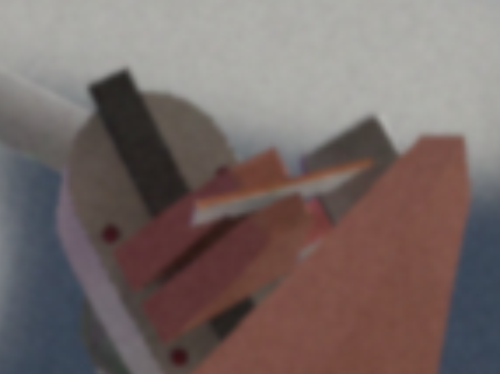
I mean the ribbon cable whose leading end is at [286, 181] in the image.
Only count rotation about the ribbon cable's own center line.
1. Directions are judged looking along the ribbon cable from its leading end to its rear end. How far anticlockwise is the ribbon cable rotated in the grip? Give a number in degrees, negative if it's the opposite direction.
-14
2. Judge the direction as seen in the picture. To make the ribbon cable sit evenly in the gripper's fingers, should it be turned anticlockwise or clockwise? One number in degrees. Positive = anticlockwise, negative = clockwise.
14
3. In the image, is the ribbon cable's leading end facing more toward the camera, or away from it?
toward
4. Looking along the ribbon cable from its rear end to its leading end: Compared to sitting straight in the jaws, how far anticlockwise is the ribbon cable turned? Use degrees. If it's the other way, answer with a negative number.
14
